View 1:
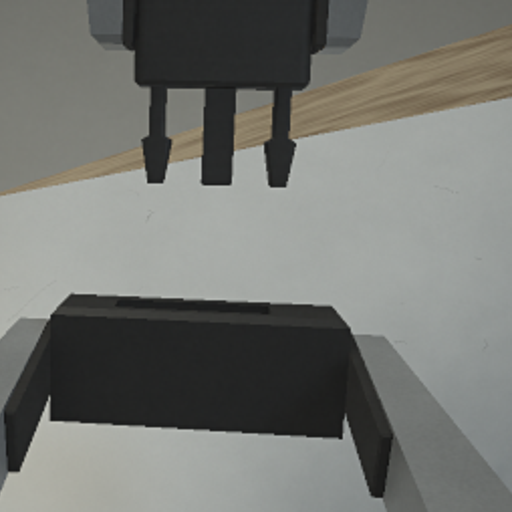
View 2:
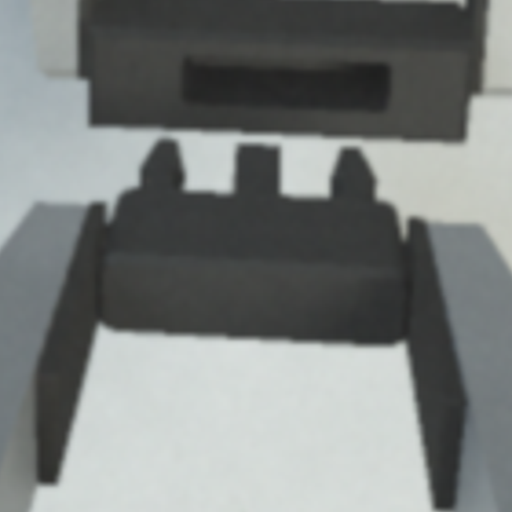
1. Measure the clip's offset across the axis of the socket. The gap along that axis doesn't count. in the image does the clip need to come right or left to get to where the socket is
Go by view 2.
right

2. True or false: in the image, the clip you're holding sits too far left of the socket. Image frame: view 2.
True

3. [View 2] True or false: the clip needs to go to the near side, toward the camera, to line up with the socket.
True

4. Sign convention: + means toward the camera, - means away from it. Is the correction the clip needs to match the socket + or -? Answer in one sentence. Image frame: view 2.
The correction is +.

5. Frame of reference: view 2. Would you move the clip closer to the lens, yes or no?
Yes
